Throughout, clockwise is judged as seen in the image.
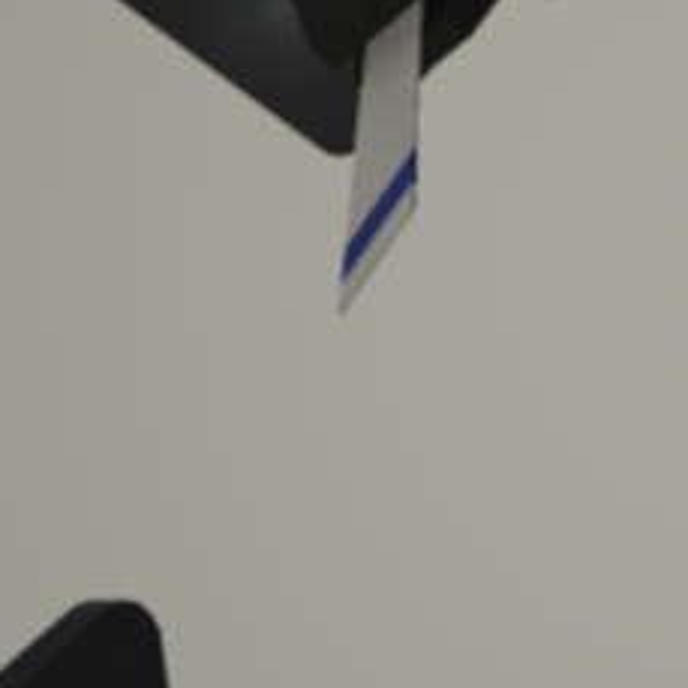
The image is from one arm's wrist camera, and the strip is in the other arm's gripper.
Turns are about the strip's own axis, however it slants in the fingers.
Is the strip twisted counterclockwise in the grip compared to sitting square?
yes
